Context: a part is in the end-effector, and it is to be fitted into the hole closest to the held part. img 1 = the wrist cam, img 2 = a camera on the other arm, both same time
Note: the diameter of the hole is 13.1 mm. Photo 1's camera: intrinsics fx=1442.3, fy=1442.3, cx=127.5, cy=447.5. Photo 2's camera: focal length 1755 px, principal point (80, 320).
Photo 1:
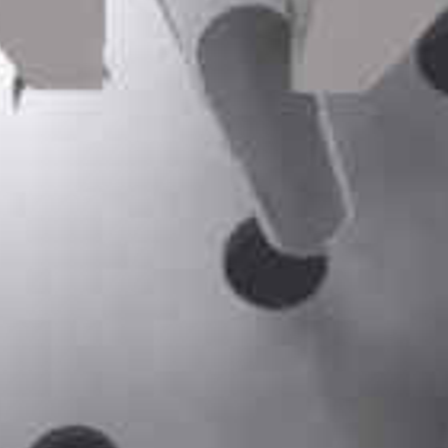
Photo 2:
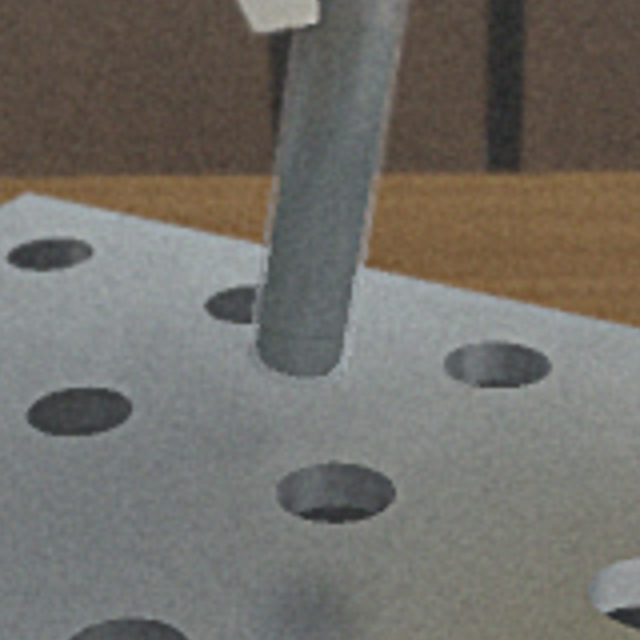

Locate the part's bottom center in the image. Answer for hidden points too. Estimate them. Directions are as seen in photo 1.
(308, 216)
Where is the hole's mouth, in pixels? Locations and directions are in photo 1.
(275, 259)
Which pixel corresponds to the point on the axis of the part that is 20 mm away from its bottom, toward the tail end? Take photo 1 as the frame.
(277, 135)
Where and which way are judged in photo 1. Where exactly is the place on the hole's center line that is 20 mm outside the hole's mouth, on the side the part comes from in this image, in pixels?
(274, 191)
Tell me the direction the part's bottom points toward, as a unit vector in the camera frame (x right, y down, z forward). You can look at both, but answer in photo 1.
[0.27, 0.25, 0.93]
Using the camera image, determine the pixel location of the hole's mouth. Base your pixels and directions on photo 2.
(335, 492)
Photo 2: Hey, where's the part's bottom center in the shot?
(296, 367)
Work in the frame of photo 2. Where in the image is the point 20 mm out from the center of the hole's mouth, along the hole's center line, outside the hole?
(331, 326)
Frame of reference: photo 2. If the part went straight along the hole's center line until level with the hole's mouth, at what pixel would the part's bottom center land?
(300, 490)
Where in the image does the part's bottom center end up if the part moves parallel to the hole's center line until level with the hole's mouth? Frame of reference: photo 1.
(305, 266)
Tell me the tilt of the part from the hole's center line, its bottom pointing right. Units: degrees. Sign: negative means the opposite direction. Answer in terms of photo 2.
-9.6
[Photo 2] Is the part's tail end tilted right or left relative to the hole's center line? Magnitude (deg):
9.6 degrees right
